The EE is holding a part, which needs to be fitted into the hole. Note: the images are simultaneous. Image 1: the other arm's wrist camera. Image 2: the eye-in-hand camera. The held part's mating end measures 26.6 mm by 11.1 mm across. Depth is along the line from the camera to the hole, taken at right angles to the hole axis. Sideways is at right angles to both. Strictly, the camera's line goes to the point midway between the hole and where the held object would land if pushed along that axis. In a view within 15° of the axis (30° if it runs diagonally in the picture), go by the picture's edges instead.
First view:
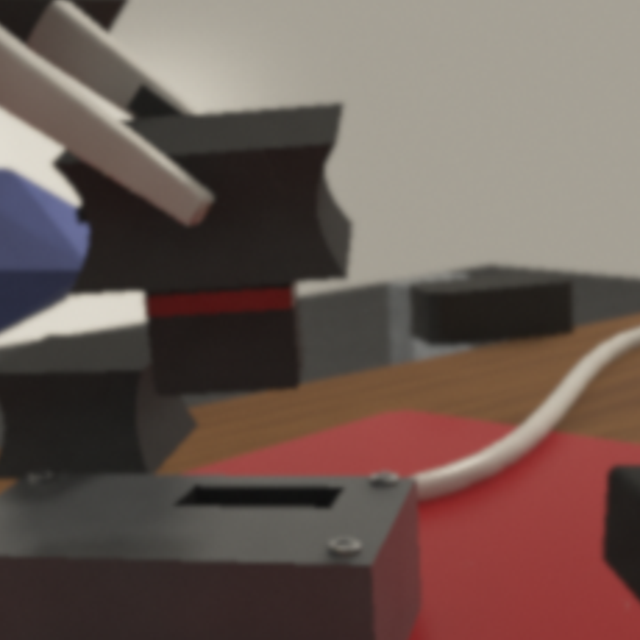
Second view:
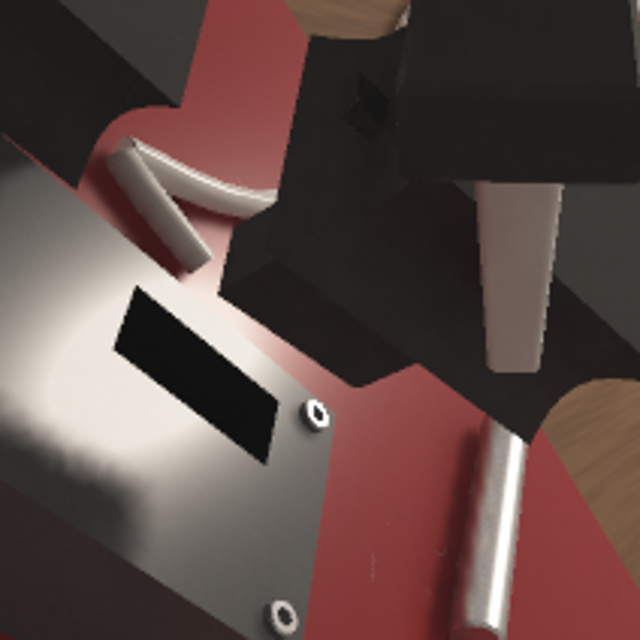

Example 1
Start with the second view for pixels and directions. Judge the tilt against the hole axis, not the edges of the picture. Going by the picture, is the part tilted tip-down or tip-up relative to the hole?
tip-up
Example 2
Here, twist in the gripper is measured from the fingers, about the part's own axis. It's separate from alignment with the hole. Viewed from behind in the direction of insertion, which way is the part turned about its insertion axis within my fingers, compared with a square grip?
Anticlockwise
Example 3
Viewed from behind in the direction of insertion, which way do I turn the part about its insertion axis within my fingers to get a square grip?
Clockwise
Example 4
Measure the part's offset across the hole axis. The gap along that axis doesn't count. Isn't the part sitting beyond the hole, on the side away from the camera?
No
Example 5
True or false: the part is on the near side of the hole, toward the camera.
True
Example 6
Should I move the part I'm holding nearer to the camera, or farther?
I should move it farther.
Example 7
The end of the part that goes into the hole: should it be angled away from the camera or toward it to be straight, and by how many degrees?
Toward the camera, 8.1°
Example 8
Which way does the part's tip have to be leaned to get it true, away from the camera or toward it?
Toward
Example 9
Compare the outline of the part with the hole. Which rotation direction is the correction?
Clockwise
